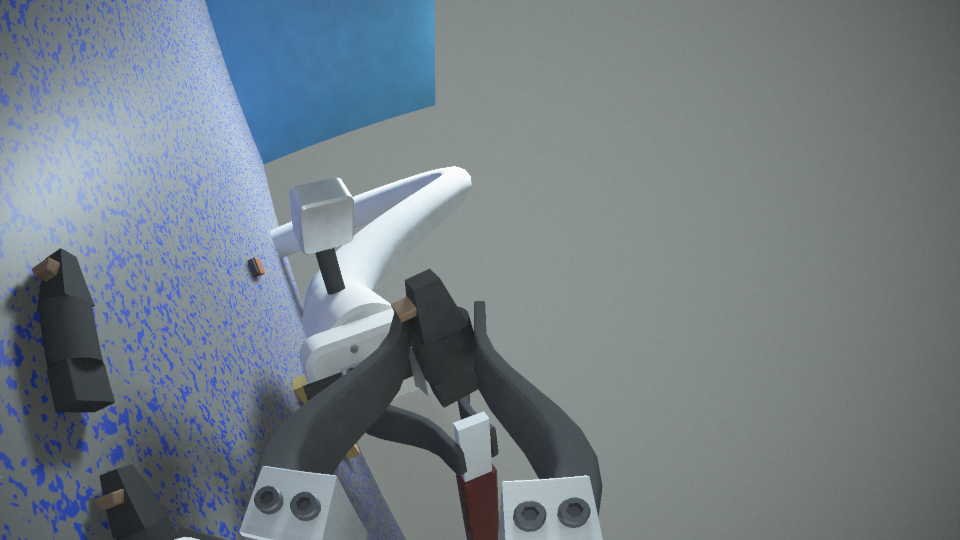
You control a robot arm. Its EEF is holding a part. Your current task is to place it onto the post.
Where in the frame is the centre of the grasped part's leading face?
(460, 387)
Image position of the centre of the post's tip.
(471, 420)
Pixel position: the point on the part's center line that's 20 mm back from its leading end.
(446, 349)
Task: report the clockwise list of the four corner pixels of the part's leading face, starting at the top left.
(432, 391), (476, 367), (489, 383), (443, 408)
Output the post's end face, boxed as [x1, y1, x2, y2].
[452, 411, 489, 430]
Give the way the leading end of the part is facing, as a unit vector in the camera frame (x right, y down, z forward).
[0.21, 0.84, 0.50]
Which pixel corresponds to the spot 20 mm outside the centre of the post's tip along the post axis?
(467, 383)
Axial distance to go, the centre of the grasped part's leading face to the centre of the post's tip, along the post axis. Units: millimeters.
16 mm
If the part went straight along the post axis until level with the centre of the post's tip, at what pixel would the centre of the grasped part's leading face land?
(463, 416)
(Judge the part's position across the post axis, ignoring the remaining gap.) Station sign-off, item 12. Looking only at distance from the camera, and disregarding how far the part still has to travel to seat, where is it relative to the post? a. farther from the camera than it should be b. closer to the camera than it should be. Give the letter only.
a
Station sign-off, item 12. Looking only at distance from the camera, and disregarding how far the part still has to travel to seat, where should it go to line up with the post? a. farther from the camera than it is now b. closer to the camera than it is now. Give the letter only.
b
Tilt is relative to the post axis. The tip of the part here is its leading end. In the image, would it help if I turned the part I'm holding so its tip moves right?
No
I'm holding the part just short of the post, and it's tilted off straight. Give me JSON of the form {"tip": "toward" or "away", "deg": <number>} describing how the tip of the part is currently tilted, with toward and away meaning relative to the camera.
{"tip": "away", "deg": 5}
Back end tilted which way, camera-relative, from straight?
Toward the camera.
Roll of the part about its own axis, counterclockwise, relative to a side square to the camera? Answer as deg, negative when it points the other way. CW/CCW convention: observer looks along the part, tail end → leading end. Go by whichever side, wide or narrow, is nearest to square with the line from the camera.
12
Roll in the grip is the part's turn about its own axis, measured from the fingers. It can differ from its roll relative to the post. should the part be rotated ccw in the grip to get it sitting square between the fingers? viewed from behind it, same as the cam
no
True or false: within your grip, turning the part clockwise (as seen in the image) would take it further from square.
False
